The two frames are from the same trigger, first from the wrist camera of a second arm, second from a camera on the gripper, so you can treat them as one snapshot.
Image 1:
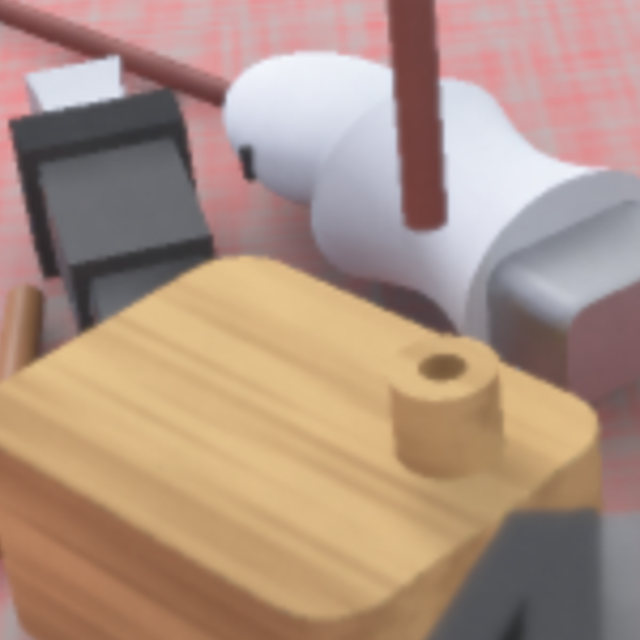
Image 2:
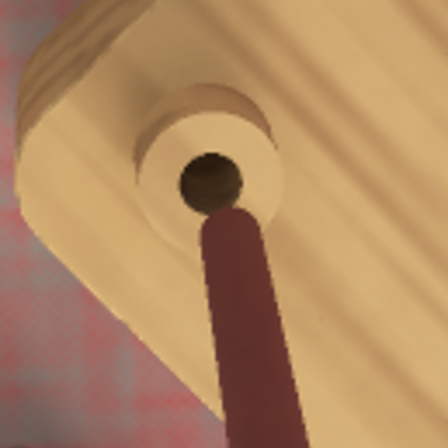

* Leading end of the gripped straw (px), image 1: (425, 220)
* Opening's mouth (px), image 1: (442, 367)
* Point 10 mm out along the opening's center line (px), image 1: (436, 297)
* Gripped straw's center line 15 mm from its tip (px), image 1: (418, 106)
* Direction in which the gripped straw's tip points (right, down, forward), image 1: [0.04, 0.81, 0.58]
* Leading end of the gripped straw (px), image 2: (230, 236)
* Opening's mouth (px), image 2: (210, 184)
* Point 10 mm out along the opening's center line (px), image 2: (217, 212)
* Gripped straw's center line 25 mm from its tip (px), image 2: (244, 316)
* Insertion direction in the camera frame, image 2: [0.04, -0.43, 0.90]
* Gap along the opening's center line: 21 mm
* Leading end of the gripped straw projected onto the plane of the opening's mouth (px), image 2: (215, 173)
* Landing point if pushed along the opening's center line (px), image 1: (439, 372)

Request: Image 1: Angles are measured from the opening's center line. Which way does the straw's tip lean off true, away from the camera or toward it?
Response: Away

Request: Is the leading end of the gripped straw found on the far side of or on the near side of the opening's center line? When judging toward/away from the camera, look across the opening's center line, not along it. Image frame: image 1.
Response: Near side
